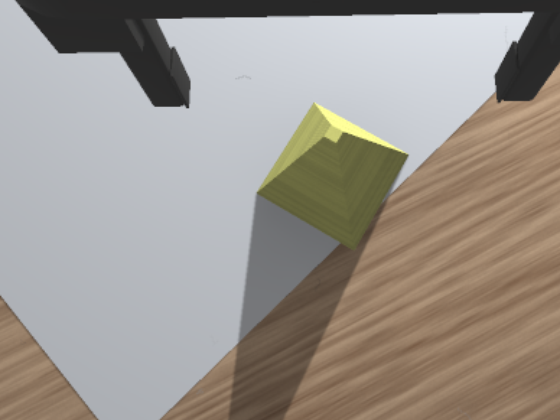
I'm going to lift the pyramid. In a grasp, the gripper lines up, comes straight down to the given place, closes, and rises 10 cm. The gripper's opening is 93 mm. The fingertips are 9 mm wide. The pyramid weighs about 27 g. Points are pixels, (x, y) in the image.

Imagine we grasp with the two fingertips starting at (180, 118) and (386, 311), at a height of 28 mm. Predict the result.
The fingers miss it, and close on air.
